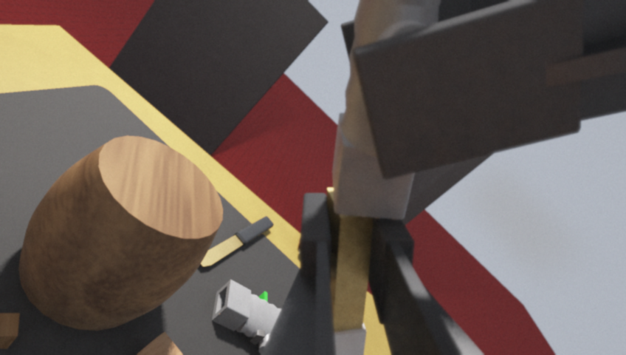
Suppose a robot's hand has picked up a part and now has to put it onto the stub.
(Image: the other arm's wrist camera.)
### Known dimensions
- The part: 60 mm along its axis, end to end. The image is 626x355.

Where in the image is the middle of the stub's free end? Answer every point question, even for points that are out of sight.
[349, 200]
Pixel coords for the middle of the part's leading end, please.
[364, 192]
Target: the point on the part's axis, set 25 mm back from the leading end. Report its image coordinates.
[378, 110]
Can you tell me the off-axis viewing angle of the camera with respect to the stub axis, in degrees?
61
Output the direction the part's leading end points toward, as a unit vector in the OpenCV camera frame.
[-0.08, 0.89, 0.46]
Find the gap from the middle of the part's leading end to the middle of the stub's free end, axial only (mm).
4.3
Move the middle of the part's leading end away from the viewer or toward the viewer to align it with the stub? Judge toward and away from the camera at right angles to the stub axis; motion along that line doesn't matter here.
away
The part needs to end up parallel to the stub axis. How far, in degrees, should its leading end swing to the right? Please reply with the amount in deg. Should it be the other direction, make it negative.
3
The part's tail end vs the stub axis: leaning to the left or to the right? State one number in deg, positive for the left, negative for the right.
-3
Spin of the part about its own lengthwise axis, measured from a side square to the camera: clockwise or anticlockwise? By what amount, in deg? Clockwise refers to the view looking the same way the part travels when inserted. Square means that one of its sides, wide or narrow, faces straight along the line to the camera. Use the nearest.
10 deg anticlockwise
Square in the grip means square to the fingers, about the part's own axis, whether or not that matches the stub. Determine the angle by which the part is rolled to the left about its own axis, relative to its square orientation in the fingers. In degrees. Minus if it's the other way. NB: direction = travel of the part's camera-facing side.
0
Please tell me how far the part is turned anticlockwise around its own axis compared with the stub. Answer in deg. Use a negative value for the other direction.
-11
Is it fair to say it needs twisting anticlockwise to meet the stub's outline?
Yes
